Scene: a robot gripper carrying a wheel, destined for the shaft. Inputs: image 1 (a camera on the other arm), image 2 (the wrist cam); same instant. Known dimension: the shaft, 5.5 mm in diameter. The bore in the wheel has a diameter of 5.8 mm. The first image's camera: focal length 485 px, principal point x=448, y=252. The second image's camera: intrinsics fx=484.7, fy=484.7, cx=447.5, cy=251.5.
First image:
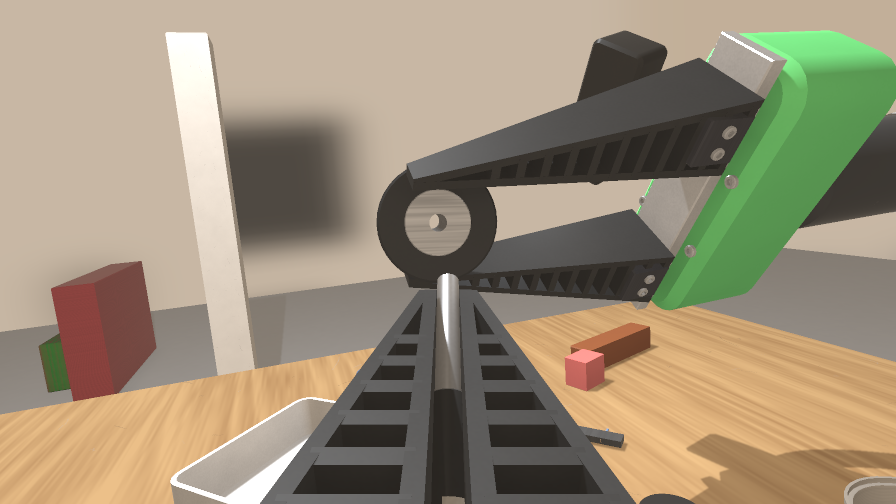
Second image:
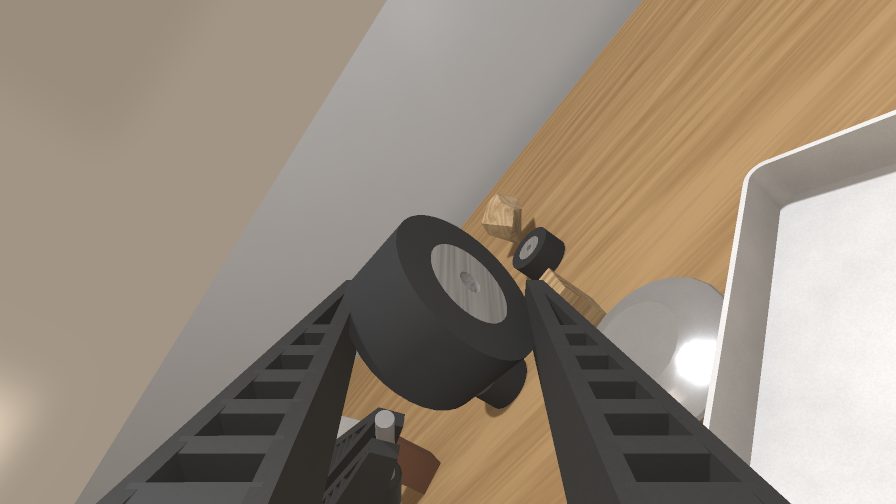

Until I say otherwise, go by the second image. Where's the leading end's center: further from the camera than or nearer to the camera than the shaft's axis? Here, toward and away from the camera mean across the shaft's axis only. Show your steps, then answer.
The second image: leading end at x=413, y=335, shaft at x=384, y=418
The first image: leading end at x=438, y=222, shaft at x=447, y=281
Let g be the gap along the axis, d the offset away from the second image's camera, and s the offset to the right in the second image
s ≈ 7.5 mm
In the second image it looks 18.4 mm out along the axis: 0.48 g + 0.87 d - 0.05 s = 18.4
In the first image it looks 19.0 mm out along the axis: 0.69 g + 0.11 d - 0.72 s = 19.0
Solving: g = 35.0 mm, d = 2.3 mm
Answer: further
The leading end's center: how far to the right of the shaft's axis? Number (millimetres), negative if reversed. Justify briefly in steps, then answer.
Leading end at x=413, y=335, shaft at x=384, y=418
Gap along the axis ≈ 35.1 mm
Pushed straight on, it lands at x=411, y=411
Its miss has a component of 26.6 px to the right
Scale that way ≈ 3.53 px/mm
Offset = 26.6 / 3.53 = 7.5 mm
Answer: 7.5
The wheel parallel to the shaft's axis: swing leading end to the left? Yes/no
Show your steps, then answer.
Leading end at x=413, y=335
20 mm back along its center line: x=467, y=284
If it were straight, that would be at x=415, y=276
The difference has a component of 53.3 px to the right
At about 4.61 px/mm, that's 53.3 / 4.61 = 11.6 mm
Its back end leans asin(11.6 / 20) = 35° that way, so its leading end points to the left
Answer: no
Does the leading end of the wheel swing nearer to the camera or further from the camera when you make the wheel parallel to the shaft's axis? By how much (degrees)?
further, 4°
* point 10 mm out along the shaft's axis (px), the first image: x=447, y=256
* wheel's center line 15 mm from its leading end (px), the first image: x=433, y=221
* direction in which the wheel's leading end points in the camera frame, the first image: [0.14, 0.10, -0.99]
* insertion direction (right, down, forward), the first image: [0.00, 0.64, -0.76]
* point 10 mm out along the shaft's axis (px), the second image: x=383, y=399
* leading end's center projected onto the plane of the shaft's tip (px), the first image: x=436, y=300
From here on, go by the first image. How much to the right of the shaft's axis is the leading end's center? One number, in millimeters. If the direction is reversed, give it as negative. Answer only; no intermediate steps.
-3.0
